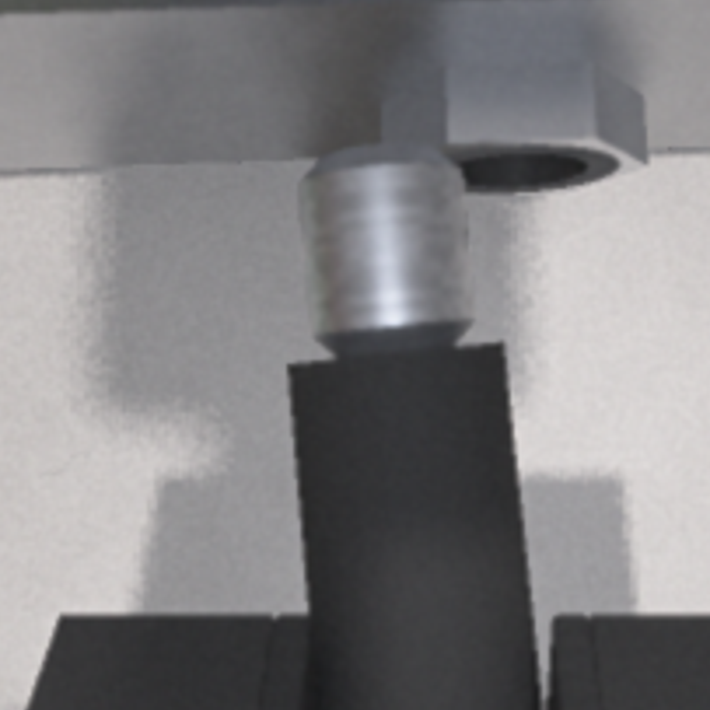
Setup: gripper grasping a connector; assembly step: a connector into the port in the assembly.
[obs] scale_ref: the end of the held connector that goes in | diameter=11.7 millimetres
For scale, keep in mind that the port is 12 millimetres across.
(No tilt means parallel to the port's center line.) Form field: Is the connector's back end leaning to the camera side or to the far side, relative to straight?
The back end leans 4° to the far side.

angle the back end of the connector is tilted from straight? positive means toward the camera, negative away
-4°

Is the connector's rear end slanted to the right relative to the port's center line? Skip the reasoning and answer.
yes

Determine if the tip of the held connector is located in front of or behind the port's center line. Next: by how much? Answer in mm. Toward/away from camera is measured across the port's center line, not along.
in front, 13 mm

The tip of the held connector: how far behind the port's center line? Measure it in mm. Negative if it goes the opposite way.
-13
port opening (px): (515, 170)
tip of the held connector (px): (377, 155)
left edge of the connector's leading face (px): (320, 160)
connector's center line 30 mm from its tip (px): (419, 588)
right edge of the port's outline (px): (588, 168)
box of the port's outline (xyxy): [443, 152, 588, 186]
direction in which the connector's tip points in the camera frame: [-0.10, -0.99, 0.11]
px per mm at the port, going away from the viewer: 2.9
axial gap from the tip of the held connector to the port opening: 1 mm
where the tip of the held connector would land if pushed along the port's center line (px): (376, 134)
